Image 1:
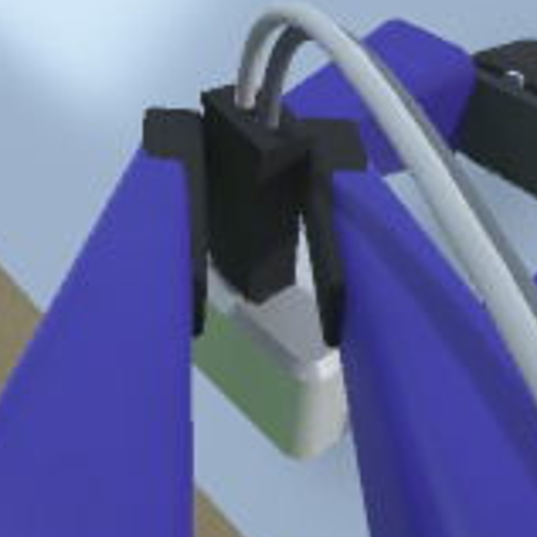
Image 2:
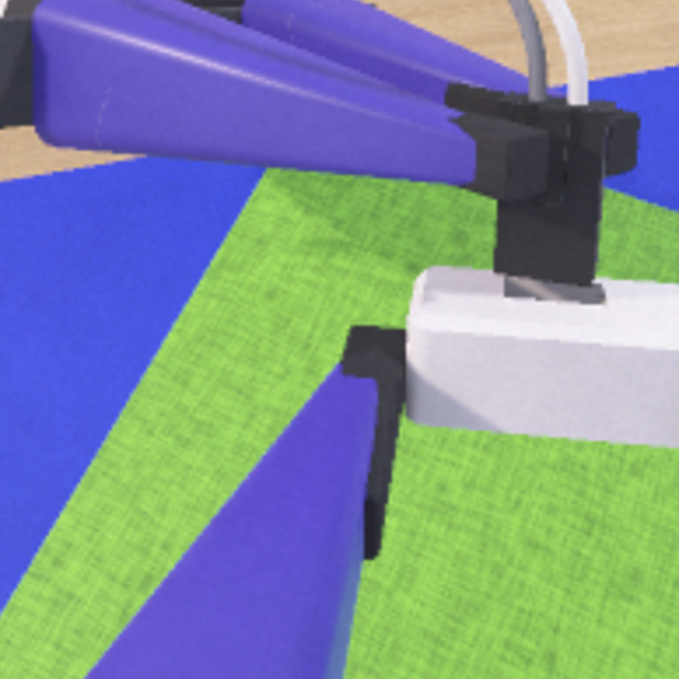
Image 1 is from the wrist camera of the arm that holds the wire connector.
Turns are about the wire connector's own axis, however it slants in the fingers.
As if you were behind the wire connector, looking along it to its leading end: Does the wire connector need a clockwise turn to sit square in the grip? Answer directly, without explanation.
Yes

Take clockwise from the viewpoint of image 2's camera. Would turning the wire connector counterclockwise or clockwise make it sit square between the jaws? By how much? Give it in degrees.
Clockwise, 30°
